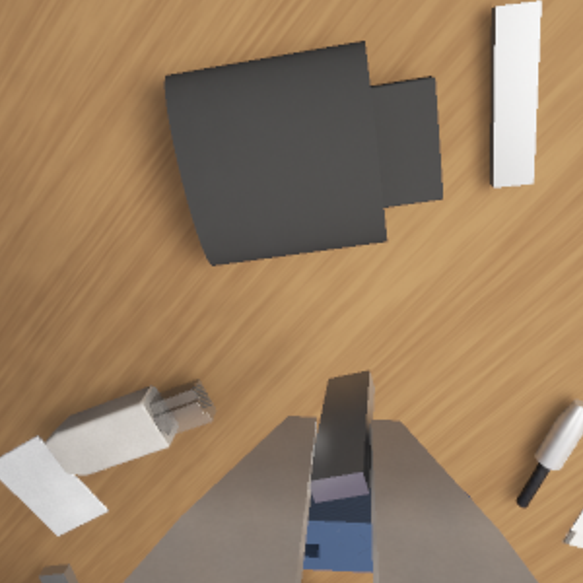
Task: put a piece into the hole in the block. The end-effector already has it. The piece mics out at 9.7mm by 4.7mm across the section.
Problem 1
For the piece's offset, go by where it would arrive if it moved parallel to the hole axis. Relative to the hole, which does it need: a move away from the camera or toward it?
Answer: away

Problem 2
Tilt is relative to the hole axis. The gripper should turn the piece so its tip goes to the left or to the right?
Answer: So the tip goes to the left.

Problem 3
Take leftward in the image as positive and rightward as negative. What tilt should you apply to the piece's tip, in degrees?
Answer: 2.8°

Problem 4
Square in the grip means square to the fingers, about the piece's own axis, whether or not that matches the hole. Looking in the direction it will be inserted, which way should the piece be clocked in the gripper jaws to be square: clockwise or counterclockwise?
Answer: Clockwise

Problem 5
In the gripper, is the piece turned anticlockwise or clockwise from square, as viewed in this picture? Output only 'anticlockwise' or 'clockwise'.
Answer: anticlockwise

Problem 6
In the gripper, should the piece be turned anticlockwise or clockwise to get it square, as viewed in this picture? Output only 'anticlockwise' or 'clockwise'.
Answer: clockwise

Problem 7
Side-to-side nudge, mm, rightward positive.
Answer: -9.4 mm

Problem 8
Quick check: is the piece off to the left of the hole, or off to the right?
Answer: It's off to the right.

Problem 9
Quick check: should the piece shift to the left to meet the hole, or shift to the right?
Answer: It should shift to the left.

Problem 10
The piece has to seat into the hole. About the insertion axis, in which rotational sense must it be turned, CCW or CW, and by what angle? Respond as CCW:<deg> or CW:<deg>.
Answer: CW:17.1

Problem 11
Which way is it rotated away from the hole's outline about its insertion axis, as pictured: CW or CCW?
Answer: CCW
